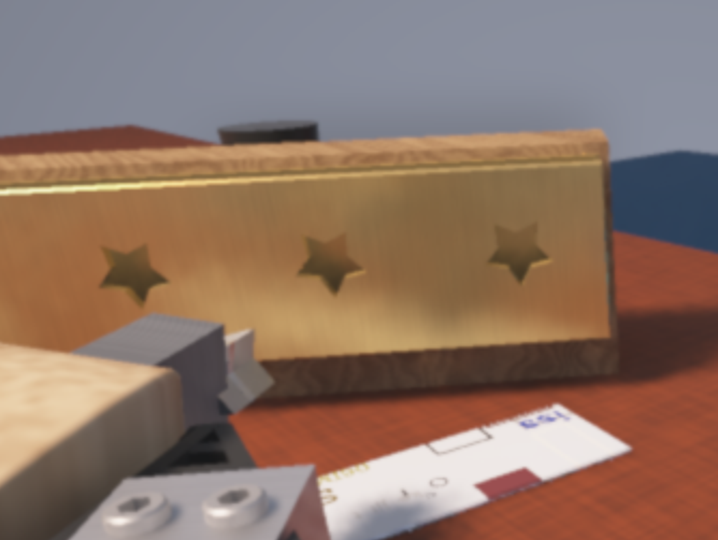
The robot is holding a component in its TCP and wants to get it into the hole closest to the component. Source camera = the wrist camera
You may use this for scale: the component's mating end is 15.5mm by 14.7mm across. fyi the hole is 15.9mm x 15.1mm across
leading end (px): (229,360)
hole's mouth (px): (328,263)
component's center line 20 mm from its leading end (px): (162,405)
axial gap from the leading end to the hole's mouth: 59.0 mm
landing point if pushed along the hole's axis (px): (313,269)
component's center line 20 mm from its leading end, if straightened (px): (184,409)
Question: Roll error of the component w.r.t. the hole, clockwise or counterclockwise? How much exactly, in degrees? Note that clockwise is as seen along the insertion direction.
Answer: 10.3° clockwise
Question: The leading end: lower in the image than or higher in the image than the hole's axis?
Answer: lower
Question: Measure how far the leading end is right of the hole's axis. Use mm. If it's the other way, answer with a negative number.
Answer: -3.7
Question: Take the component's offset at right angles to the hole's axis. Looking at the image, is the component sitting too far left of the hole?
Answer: Yes
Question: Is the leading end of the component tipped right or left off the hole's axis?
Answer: right
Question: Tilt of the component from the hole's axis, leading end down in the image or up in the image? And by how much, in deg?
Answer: 1.8° down
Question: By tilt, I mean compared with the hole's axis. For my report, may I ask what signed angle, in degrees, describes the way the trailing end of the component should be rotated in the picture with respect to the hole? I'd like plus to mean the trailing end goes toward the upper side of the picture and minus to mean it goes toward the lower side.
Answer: -1.8°
